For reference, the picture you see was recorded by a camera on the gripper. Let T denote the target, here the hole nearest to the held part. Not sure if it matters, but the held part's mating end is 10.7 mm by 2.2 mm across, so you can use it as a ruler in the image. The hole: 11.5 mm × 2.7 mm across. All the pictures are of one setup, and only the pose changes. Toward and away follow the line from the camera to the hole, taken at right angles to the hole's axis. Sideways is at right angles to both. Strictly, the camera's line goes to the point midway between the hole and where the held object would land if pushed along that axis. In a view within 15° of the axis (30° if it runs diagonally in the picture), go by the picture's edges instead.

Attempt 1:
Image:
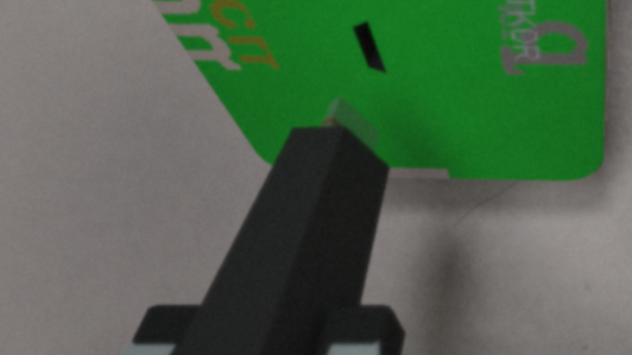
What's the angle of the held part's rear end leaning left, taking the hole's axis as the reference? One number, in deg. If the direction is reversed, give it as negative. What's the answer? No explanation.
0
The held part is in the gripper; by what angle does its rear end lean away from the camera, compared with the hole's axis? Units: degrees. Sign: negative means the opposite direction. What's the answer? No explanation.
+10
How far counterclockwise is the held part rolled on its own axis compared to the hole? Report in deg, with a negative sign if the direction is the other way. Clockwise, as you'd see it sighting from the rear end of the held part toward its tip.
+13
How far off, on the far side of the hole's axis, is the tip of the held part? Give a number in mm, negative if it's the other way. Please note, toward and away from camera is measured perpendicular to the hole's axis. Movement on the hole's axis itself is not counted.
+1.1
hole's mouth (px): (369, 48)
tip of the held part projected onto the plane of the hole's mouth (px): (375, 55)

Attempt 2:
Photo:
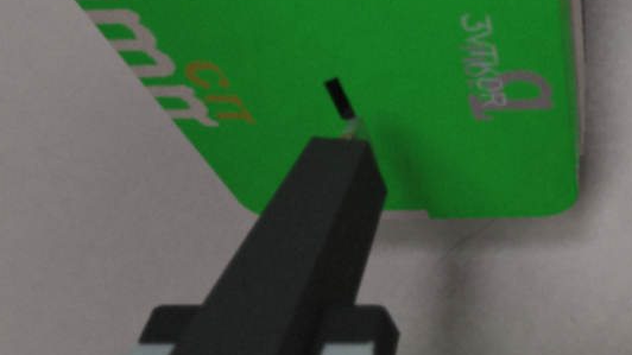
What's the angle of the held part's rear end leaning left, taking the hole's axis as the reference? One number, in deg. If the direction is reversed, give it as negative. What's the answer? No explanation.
+6
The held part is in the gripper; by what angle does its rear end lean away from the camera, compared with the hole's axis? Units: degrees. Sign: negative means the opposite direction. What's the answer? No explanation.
0
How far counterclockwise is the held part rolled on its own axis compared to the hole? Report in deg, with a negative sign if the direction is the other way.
-2
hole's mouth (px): (340, 101)
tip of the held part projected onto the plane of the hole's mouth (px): (374, 102)

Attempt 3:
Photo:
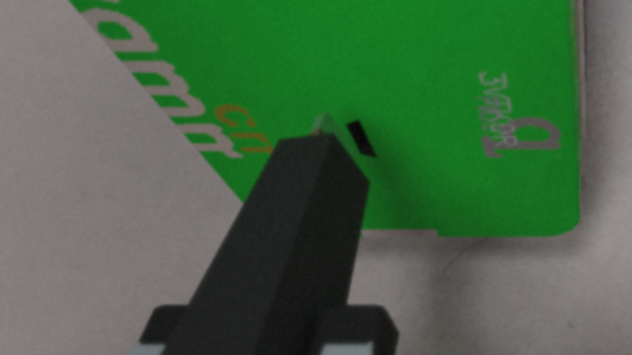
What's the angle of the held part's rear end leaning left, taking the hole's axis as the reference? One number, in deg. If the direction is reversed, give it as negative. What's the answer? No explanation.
+2
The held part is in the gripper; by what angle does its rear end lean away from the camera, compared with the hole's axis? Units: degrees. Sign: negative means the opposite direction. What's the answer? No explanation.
-3
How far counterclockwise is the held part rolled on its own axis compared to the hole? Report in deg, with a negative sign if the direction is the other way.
+10
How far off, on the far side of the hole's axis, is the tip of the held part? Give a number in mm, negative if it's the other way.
-9.4
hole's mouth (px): (361, 139)
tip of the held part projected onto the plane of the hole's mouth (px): (346, 102)

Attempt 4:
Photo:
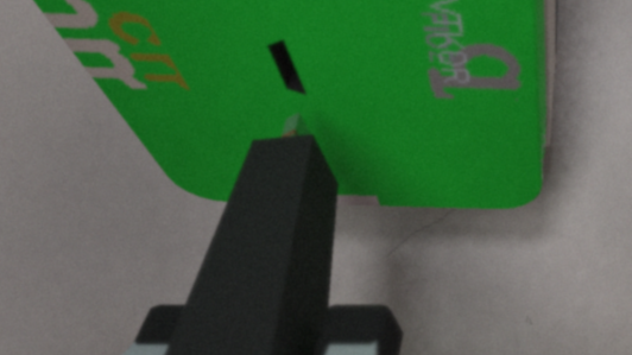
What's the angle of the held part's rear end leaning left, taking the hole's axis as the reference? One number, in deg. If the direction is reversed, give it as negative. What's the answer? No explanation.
-6
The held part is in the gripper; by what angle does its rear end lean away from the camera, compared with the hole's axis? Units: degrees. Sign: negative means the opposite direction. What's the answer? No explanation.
-4
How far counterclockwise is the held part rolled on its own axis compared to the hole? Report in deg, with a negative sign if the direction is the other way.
+3
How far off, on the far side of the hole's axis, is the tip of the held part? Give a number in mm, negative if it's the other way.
+7.9
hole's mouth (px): (286, 68)
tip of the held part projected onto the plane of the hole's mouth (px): (312, 112)

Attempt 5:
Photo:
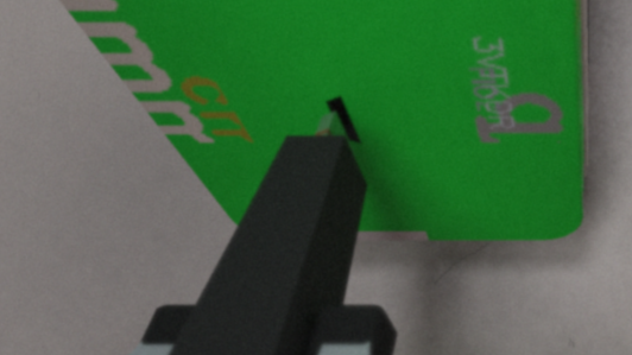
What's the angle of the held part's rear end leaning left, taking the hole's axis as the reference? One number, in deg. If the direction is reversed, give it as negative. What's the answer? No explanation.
0
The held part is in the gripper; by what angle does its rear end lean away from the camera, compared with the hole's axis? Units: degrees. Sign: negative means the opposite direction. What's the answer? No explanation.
0
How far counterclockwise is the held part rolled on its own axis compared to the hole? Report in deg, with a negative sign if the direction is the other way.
0
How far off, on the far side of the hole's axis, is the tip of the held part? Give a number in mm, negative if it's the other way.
0.0
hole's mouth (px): (343, 120)
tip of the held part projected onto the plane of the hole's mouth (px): (343, 120)

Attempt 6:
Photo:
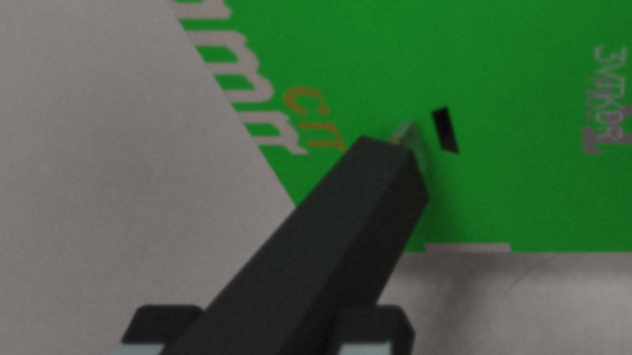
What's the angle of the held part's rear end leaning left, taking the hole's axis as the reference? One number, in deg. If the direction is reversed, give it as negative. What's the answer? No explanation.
+17
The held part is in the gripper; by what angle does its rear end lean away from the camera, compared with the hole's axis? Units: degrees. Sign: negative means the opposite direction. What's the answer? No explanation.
+6
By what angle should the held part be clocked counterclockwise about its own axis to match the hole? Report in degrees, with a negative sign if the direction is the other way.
0
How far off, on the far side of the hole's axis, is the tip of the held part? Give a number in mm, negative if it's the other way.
+2.9
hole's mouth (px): (445, 131)
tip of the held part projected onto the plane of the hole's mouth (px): (416, 137)

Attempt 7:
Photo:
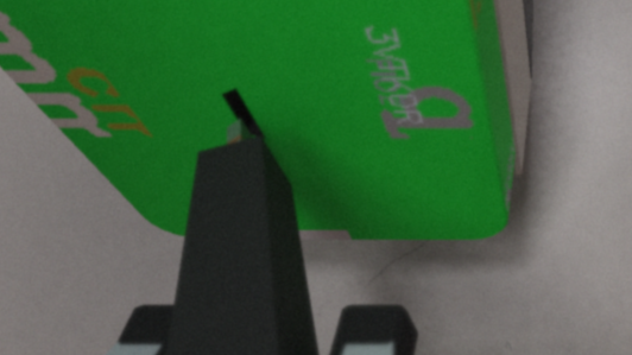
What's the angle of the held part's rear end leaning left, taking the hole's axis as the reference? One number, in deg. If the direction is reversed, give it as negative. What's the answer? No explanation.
-17
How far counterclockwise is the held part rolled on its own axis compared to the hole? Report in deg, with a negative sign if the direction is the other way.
0
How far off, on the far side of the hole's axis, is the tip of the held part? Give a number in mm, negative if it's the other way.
+2.9
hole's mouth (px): (242, 114)
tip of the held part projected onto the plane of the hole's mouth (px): (252, 129)
